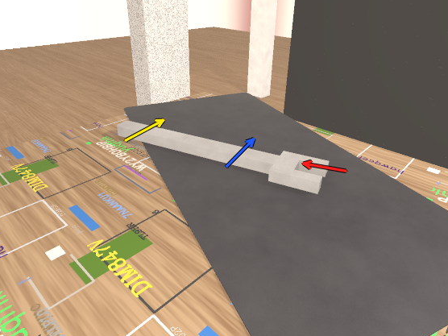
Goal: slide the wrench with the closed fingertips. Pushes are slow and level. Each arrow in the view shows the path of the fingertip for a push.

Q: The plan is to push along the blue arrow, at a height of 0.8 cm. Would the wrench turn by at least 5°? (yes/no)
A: yes
